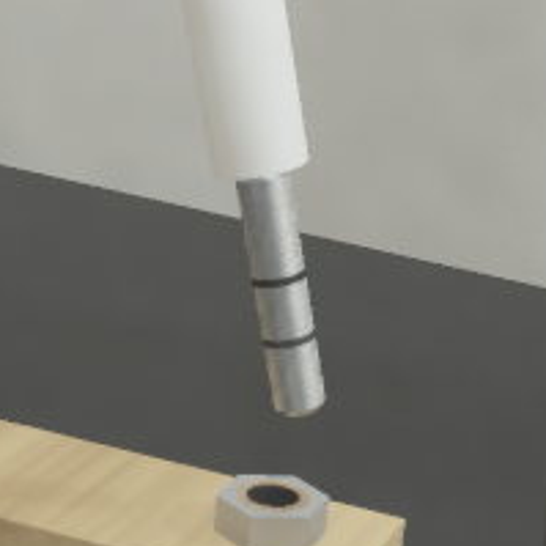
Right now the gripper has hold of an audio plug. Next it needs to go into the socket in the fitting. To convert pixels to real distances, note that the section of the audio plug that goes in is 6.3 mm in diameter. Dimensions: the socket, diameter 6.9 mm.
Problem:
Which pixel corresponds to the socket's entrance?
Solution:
(273, 495)

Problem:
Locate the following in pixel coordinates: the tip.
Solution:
(300, 410)

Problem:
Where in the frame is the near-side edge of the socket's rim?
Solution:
(271, 507)

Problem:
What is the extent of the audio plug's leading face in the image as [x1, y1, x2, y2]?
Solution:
[283, 403, 318, 416]

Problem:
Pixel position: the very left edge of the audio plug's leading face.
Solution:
(283, 412)

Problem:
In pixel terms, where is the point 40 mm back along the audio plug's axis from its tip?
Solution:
(245, 78)

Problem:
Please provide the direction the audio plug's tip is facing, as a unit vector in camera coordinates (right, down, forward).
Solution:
[0.16, 0.88, 0.44]

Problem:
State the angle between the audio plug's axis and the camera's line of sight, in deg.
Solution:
71 deg

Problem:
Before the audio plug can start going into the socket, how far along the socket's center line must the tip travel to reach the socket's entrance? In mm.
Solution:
11.2 mm

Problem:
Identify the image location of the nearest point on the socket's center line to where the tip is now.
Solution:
(280, 412)

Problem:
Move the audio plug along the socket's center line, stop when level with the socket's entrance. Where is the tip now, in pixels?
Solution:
(292, 492)

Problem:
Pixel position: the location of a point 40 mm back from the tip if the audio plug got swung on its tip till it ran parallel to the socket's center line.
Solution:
(333, 77)

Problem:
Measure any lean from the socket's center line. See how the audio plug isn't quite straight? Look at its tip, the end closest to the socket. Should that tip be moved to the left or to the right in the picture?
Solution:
Left

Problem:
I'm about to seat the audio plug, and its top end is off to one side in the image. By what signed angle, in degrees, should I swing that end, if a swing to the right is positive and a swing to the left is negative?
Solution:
14°

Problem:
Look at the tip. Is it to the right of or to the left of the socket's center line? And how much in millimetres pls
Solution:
Right, 2.4 mm

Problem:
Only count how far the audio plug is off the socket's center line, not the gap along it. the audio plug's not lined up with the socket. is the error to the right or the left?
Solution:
to the right

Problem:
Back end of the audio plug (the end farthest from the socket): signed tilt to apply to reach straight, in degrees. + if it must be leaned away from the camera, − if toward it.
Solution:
-2°

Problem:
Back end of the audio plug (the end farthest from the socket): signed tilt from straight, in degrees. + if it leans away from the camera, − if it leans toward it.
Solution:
2°

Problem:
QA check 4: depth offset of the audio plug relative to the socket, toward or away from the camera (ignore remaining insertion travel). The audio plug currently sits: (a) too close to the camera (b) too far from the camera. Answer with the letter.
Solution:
b

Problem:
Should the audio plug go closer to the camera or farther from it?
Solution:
Closer

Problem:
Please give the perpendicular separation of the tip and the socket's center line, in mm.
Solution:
2.8 mm
